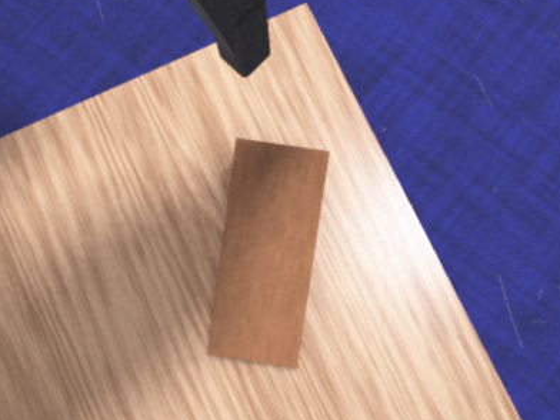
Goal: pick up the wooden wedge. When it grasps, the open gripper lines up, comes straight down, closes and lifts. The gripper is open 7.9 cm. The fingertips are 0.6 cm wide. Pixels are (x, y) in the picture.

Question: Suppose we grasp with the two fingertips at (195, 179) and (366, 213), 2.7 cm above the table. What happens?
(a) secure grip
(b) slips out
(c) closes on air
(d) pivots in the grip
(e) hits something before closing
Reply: c
